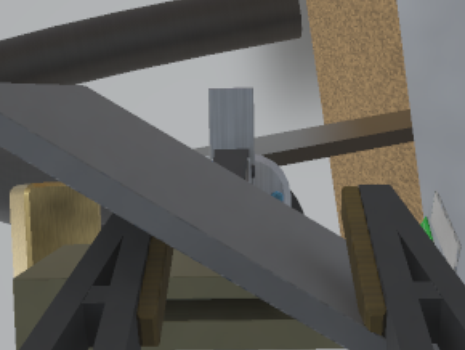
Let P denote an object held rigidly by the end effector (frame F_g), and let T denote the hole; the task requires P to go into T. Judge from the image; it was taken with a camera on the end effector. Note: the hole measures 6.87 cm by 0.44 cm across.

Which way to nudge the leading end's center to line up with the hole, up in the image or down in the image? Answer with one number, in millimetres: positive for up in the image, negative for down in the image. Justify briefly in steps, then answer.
Leading end at [232, 182], hole at [234, 309]
Gap along the axis ≈ 2.9 mm
Pushed straight in, it lands at [232, 181]
Its miss has a component of 128.5 px up in the image
Scale that way ≈ 4.98 px/mm
Offset = 128.5 / 4.98 = 25.8 mm
Answer: -25.8

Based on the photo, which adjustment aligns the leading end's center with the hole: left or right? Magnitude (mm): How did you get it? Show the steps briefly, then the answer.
Leading end at [232, 182], hole at [234, 309]
Gap along the axis ≈ 2.9 mm
Pushed straight in, it lands at [232, 181]
Its miss has a component of 1.5 px left
Scale that way ≈ 5.02 px/mm
Offset = 1.5 / 5.02 = 0.3 mm
Answer: Right, 0.3 mm

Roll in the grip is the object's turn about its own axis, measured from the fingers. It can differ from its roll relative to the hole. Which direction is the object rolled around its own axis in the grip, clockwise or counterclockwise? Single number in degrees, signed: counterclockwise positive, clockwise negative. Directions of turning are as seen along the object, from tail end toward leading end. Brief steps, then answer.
Across its leading end, its midline runs from [81, 93] to [381, 270]
Square in the fingers, that would run from [59, 185] to [408, 179]
So it's rolled about 32° clockwise
Answer: -32

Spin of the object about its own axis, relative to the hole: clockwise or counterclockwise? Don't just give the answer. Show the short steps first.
Across its leading end, its midline runs from [81, 93] to [381, 270]
Matched to the hole, that would run from [59, 185] to [408, 179]
So it's rolled about 32° clockwise
Answer: Clockwise

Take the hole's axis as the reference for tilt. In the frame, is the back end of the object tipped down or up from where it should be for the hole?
down
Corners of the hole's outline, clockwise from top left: [63, 301], [406, 296], [406, 318], [64, 322]
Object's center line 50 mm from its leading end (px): [218, 219]
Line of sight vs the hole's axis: 13°
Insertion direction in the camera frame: [0.03, -0.11, 0.99]
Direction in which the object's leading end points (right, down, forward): [0.04, -0.14, 0.99]
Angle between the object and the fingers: 21°
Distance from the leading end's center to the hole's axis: 25.8 mm
